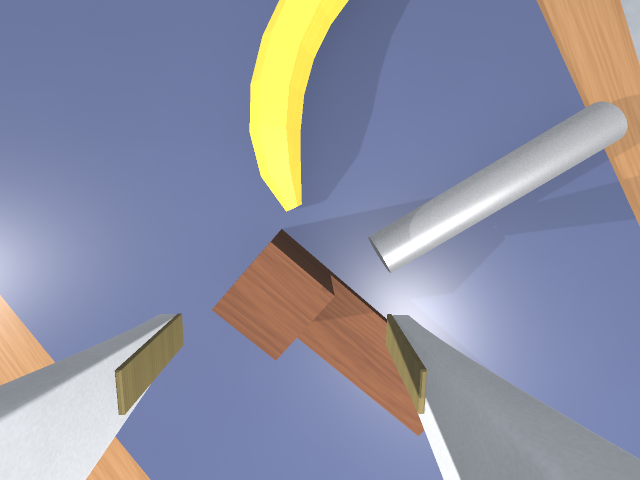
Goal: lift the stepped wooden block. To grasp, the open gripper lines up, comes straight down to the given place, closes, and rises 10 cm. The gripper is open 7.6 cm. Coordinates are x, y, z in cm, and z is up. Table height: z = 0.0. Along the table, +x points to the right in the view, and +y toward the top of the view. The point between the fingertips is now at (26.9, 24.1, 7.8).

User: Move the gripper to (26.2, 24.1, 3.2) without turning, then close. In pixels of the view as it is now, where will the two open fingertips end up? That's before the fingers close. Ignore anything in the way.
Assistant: (206, 290) and (353, 291)

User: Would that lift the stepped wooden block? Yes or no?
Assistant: Yes
